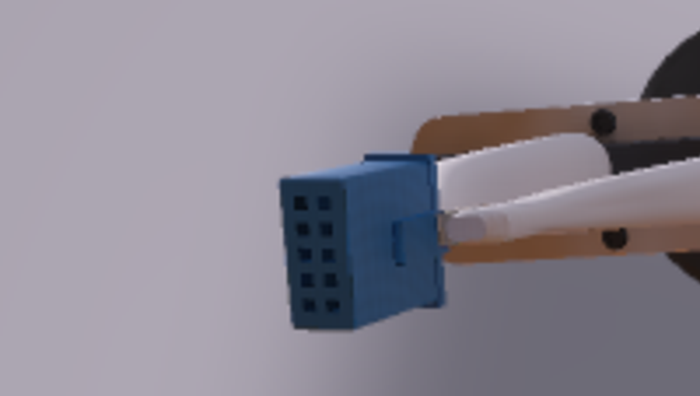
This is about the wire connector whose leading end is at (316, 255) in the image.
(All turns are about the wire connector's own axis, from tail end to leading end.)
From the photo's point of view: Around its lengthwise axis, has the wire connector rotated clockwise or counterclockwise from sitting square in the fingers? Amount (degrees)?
Clockwise, 4°
